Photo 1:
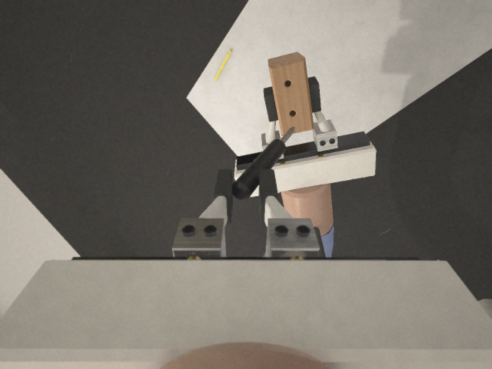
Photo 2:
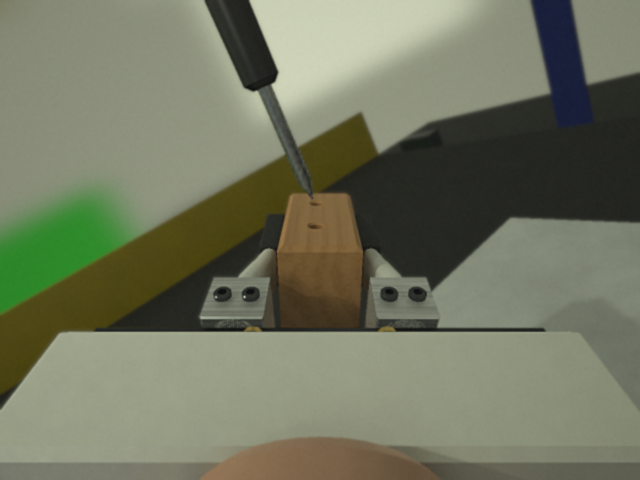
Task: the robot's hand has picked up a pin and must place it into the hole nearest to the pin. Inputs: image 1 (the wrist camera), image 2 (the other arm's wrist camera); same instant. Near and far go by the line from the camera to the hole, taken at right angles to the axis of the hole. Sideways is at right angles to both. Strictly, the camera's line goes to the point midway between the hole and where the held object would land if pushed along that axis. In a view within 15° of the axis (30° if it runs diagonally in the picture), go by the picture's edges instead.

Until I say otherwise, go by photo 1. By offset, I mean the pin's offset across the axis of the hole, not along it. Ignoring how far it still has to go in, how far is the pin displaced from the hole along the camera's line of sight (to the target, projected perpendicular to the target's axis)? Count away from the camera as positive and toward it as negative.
+7 mm
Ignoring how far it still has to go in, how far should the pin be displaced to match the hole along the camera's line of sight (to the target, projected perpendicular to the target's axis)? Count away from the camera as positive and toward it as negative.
-7 mm
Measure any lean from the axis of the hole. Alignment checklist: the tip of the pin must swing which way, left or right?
left
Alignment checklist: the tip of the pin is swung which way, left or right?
right
